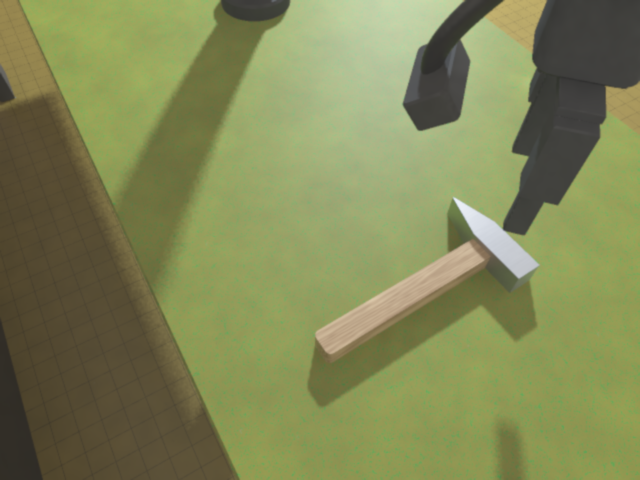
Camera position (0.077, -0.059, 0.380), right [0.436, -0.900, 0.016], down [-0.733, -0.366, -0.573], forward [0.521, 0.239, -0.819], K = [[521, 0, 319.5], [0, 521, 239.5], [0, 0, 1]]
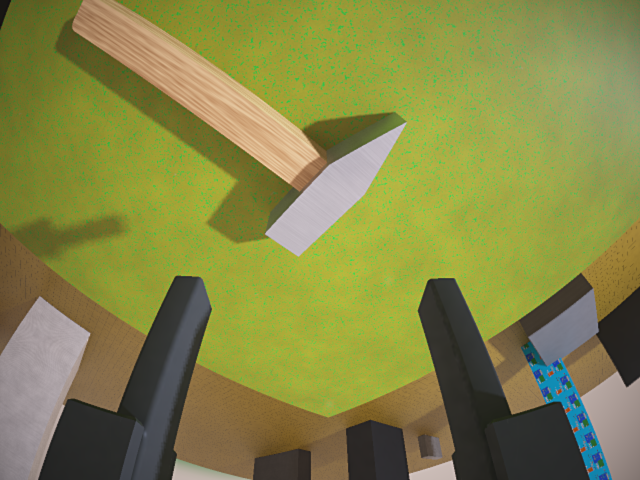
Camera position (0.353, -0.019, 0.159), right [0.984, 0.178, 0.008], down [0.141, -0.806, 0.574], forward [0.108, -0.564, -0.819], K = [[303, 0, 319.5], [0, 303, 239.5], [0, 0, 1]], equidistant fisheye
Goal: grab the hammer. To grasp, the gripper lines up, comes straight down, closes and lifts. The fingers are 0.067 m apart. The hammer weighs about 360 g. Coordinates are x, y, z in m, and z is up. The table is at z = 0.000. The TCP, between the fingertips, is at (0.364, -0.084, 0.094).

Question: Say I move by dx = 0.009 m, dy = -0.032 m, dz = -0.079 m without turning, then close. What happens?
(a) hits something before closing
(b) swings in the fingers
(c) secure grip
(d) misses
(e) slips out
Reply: e

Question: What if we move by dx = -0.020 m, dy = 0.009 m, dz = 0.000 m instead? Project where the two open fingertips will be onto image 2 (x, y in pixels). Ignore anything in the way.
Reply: (147, 260) and (369, 264)

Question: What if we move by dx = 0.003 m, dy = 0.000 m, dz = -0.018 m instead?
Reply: (230, 257) and (415, 258)

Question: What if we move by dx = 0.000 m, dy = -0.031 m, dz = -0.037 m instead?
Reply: (233, 281) and (375, 283)

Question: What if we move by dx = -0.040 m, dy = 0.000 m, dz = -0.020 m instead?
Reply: (129, 237) and (297, 239)
